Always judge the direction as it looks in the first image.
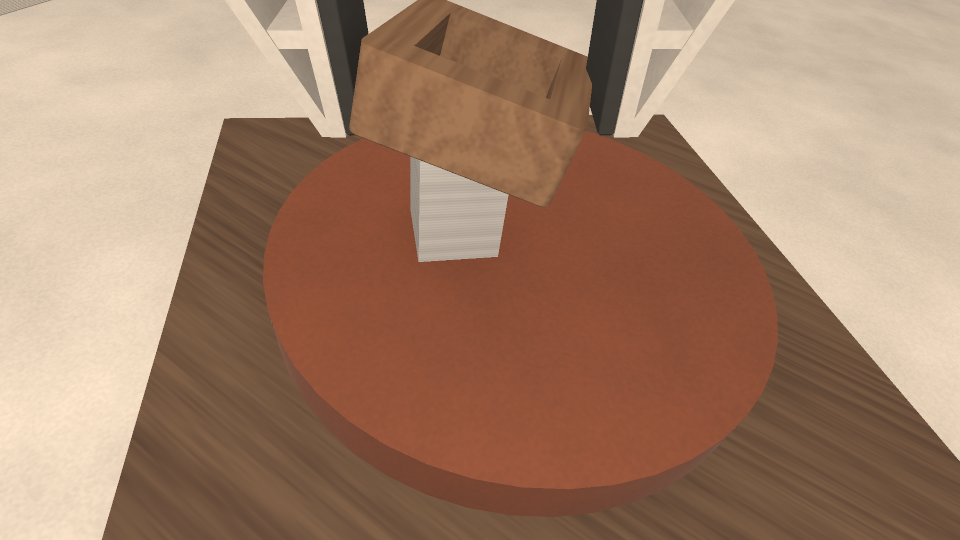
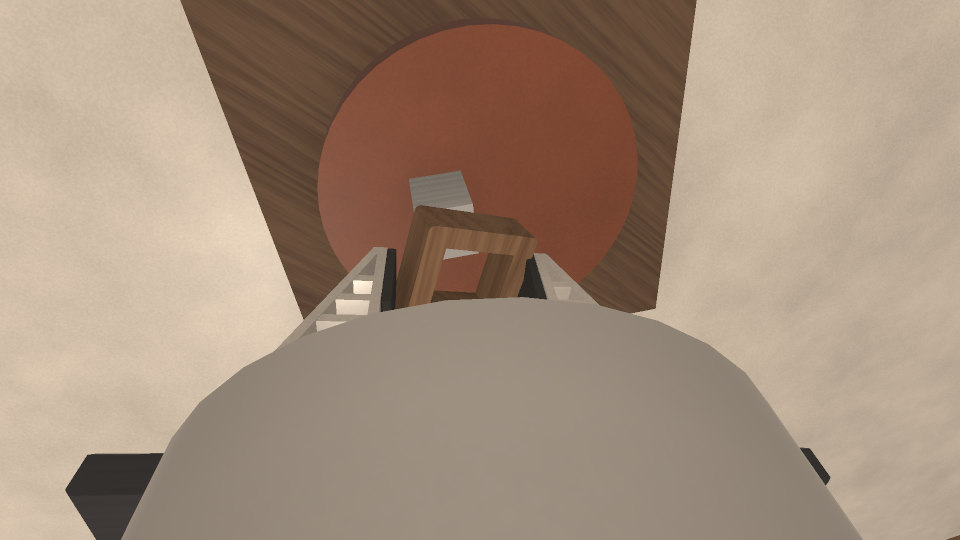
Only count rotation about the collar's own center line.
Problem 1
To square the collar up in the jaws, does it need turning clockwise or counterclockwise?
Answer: counterclockwise

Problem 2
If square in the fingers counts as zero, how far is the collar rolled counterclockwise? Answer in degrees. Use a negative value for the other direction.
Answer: -12
